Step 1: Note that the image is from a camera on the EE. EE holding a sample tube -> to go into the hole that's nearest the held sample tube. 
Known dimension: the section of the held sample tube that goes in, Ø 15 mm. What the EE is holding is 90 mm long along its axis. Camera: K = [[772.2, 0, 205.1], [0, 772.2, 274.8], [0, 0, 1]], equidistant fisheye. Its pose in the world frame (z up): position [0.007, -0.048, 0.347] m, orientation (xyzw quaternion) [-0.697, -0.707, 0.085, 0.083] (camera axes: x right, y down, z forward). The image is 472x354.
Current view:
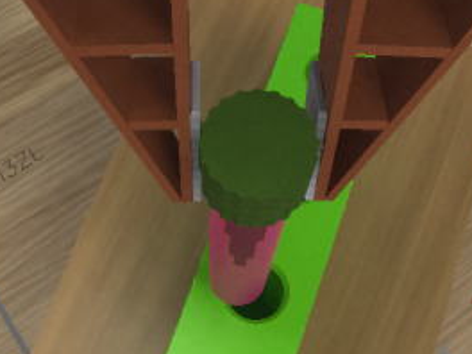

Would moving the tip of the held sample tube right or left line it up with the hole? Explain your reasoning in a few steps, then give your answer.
Leading end at (237, 278), hole at (255, 290)
Gap along the axis ≈ 3.4 mm
Pushed straight in, it lands at (236, 281)
Its miss has a component of 18.9 px left
Scale that way ≈ 3.72 px/mm
Offset = 18.9 / 3.72 = 5.1 mm
So: Right
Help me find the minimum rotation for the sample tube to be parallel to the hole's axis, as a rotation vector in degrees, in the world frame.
[0, 0, 0]
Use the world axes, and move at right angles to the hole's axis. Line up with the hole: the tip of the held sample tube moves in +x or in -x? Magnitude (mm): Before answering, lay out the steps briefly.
Move right ≈ 5.1 mm, along [-0.01, 1.00, 0.00]
Move down in the image ≈ 2.5 mm, along [1.00, 0.01, 0.00]
x: 5.1 × -0.01 + 2.5 × 1.0 = 2.4 mm
So: 2.4 mm +x
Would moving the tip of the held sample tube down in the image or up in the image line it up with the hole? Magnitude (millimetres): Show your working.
Leading end at (237, 278), hole at (255, 290)
Gap along the axis ≈ 3.4 mm
Pushed straight in, it lands at (236, 281)
Its miss has a component of 9.2 px up in the image
Scale that way ≈ 3.64 px/mm
Offset = 9.2 / 3.64 = 2.5 mm
So: 2.5 mm down
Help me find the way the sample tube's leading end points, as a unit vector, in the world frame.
[0.00, 0.00, -1.00]
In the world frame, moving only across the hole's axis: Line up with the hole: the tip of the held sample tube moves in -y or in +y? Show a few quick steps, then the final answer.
Move right ≈ 5.1 mm, along [-0.01, 1.00, 0.00]
Move down in the image ≈ 2.5 mm, along [1.00, 0.01, 0.00]
y: 5.1 × 1.0 + 2.5 × 0.01 = 5.1 mm
So: +y
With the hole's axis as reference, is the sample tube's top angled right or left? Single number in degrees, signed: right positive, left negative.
0
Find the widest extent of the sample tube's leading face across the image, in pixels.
51
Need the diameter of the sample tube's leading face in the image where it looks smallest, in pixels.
49
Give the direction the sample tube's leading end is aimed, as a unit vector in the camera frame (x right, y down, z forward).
[0.00, 0.24, 0.97]
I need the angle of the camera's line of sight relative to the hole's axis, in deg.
13
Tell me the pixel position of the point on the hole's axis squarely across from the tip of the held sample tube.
(256, 287)
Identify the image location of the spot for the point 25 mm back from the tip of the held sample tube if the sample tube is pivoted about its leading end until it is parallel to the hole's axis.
(241, 253)
